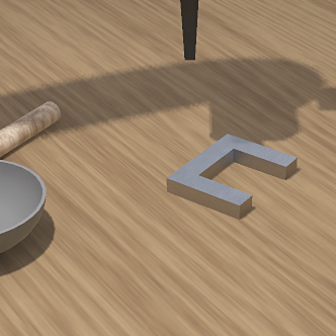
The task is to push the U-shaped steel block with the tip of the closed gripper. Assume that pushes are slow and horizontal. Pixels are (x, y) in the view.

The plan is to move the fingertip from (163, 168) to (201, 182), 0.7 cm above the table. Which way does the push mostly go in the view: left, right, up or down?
right

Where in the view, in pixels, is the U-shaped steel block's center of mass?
(225, 171)

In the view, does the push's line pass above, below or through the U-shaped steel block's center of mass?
Below it

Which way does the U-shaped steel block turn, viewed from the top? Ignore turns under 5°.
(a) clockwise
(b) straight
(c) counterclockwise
c
